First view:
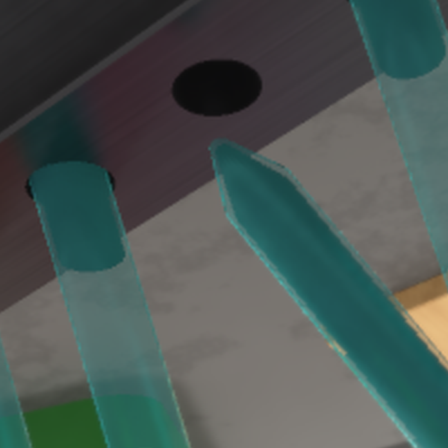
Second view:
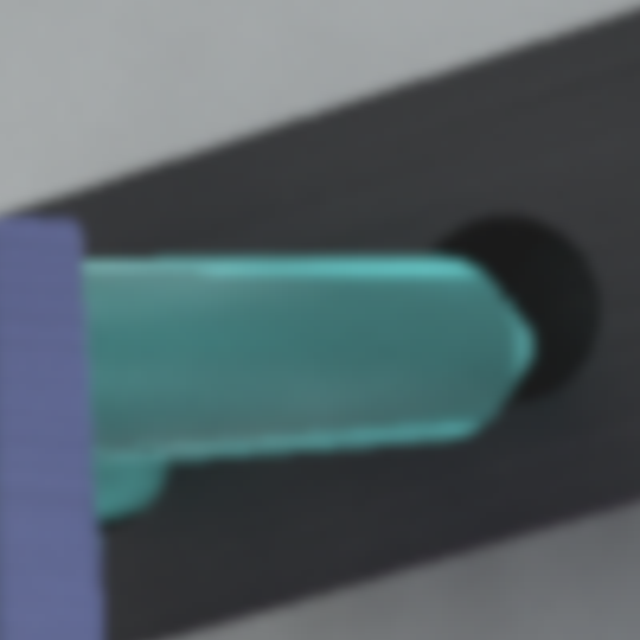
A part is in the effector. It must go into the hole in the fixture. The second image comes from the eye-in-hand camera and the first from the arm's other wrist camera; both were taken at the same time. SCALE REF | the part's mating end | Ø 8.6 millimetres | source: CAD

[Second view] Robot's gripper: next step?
Swing the part's tail end 20 deg right, pivoting on its leading end. Move the part 1.4 mm left and 1.8 mm toward the top of the picture. Then push it straight in.
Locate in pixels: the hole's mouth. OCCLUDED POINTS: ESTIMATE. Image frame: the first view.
(217, 88)
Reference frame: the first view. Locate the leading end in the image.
(218, 145)
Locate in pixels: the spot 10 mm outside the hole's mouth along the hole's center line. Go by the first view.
(243, 167)
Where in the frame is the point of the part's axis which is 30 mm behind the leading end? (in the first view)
(381, 343)
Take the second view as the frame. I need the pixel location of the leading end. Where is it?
(512, 346)
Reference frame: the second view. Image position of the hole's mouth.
(505, 309)
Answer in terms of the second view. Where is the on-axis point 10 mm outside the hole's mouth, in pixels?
(478, 309)
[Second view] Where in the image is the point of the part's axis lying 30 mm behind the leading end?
(191, 358)
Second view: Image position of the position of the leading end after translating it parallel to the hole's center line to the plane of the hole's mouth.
(532, 344)
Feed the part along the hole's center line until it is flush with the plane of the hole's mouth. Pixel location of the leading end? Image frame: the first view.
(198, 83)
